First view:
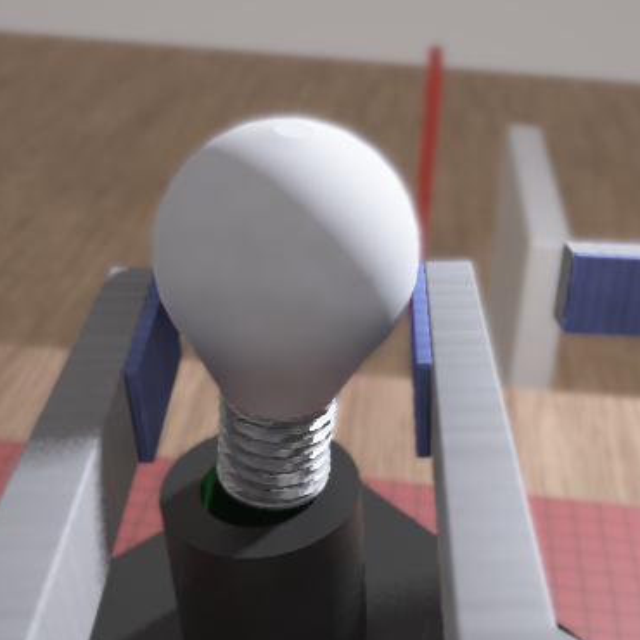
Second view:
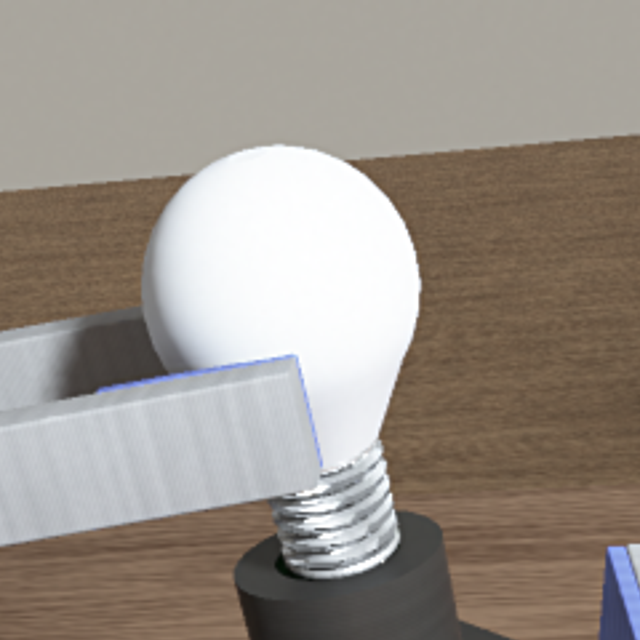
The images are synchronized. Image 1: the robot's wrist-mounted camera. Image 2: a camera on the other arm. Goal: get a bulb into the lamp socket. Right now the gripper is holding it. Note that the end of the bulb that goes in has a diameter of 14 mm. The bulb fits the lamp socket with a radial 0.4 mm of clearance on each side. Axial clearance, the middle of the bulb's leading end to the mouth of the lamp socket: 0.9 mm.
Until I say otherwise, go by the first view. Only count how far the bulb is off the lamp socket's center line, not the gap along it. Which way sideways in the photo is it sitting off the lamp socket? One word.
right
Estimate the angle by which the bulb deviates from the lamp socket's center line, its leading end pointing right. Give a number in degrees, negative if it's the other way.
-7
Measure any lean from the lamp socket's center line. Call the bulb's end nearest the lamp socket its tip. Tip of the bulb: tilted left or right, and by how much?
Left by 7°
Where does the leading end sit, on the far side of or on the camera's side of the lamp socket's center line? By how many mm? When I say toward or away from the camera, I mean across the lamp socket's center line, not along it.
far side, 1 mm
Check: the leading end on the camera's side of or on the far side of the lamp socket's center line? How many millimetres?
far side, 1 mm
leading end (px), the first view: [273, 474]
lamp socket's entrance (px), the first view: [260, 485]
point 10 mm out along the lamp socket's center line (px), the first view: [253, 420]
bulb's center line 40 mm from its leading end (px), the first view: [291, 176]
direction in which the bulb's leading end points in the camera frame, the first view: [-0.10, 0.84, 0.53]
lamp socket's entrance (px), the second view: [337, 552]
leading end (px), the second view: [342, 549]
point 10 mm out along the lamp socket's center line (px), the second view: [319, 471]
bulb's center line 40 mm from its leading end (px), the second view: [260, 206]
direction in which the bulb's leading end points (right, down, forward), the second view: [0.20, 0.82, 0.54]
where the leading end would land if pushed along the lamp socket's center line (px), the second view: [344, 556]
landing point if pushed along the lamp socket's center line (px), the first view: [273, 480]
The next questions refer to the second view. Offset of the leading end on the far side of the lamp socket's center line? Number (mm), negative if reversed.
-2
